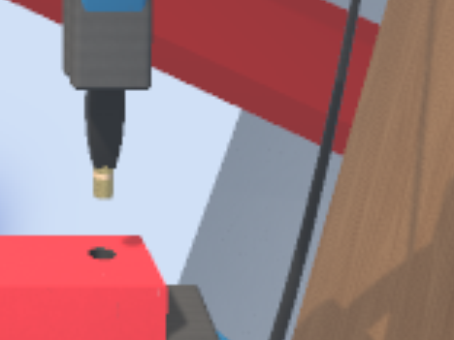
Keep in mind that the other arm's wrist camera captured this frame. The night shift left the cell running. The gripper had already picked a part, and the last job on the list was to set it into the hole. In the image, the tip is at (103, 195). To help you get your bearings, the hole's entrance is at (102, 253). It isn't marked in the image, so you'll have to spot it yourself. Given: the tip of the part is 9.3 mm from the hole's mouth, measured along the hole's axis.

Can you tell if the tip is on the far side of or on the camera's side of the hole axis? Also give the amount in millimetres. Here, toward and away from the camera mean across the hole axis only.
0 mm
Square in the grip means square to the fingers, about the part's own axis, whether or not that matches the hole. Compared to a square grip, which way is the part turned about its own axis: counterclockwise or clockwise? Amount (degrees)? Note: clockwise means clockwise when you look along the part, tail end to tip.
Can't tell exactly from this view: somewhere between 15.0° clockwise and 21.0° counterclockwise. I'd look again from closer, or from another side.
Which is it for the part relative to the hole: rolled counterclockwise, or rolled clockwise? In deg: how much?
Can't tell exactly from this view: somewhere between 30.0° clockwise and 7.0° counterclockwise. I'd look again from closer, or from another side.
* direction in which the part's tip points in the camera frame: [0.00, 0.99, 0.16]
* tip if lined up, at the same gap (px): (103, 195)
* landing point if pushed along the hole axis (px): (102, 253)
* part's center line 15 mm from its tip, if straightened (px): (104, 99)
